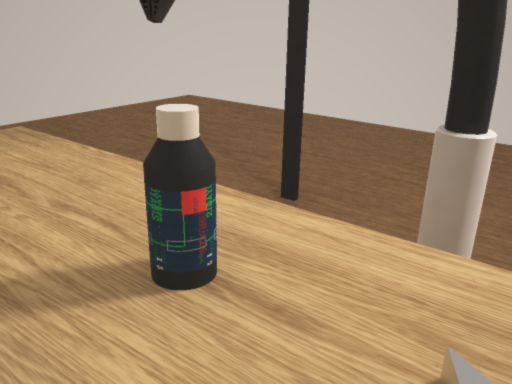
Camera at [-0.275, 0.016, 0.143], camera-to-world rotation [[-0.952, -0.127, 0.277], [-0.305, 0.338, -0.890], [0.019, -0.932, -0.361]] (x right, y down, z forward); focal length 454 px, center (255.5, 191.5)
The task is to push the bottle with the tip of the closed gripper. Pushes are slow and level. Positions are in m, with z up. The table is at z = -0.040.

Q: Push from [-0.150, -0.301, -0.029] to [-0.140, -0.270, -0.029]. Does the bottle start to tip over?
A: No
